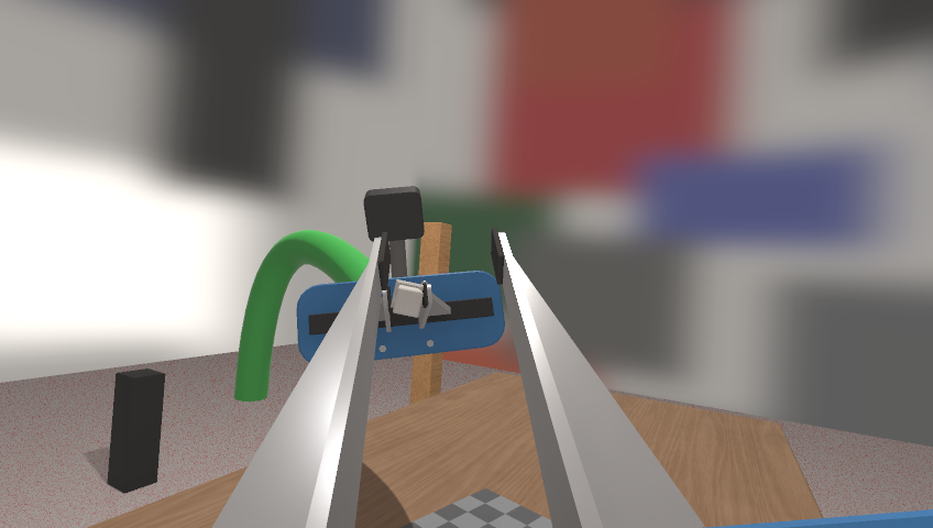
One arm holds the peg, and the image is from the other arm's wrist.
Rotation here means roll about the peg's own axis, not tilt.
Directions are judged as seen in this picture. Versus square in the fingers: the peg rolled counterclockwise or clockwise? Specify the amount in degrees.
clockwise, 17.1 degrees
